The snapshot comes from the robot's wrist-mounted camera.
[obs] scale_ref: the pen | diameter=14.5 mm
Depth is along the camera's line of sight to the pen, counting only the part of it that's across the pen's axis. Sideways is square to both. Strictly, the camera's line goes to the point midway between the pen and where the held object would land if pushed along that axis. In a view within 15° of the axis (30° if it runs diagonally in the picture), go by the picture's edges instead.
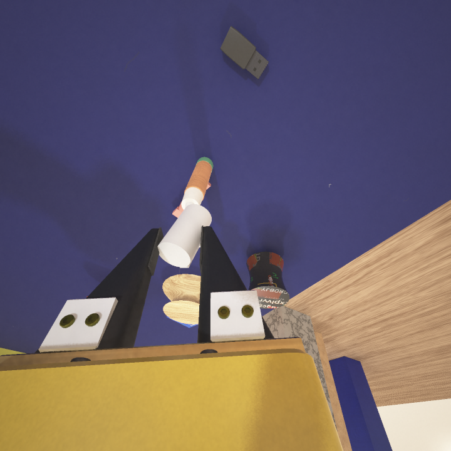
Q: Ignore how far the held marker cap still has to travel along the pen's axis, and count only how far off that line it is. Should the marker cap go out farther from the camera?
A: Yes
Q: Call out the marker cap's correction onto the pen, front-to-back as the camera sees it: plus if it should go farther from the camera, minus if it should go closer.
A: +8 mm
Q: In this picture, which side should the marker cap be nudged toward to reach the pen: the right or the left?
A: It should be nudged toward the left.
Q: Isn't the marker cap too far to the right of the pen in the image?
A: Yes
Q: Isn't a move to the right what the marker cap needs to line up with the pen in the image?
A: No
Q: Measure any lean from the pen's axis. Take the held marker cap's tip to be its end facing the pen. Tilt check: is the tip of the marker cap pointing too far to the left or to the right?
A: right
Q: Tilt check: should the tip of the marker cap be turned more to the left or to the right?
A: left
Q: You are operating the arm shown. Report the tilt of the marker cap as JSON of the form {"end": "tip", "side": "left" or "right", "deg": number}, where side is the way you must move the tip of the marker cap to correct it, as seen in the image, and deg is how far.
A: {"end": "tip", "side": "left", "deg": 10}
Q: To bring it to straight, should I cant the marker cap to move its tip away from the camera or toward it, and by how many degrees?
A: Tip away from the camera, 5°
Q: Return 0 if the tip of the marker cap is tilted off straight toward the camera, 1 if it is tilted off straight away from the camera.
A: 0
